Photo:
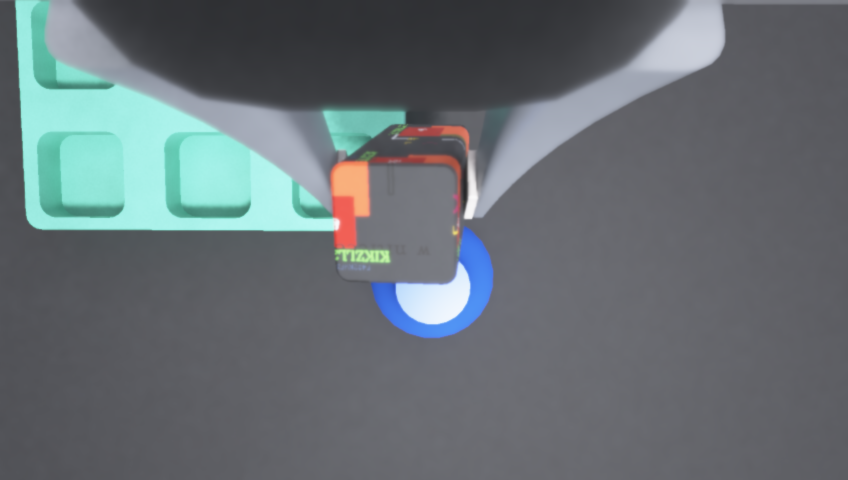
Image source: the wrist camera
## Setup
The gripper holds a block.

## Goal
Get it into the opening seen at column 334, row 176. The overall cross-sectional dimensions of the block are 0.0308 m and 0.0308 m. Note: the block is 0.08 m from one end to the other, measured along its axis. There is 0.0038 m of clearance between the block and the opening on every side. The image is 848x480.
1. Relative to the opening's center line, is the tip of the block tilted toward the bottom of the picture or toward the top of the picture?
Up
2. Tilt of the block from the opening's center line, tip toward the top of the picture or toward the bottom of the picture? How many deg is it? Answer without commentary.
13 deg up
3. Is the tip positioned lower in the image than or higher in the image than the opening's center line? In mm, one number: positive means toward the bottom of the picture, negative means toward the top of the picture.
-3
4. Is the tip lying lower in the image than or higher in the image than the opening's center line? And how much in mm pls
3 mm higher
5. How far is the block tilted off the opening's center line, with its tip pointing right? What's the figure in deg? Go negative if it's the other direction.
6
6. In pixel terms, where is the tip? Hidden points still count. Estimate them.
(427, 166)
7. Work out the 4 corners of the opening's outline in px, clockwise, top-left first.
(291, 132), (377, 132), (377, 219), (292, 218)
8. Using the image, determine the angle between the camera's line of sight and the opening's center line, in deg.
9
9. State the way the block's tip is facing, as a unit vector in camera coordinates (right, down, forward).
[0.11, -0.30, 0.95]
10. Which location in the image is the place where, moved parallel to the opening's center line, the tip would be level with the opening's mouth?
(426, 170)
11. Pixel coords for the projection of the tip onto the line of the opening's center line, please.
(315, 173)
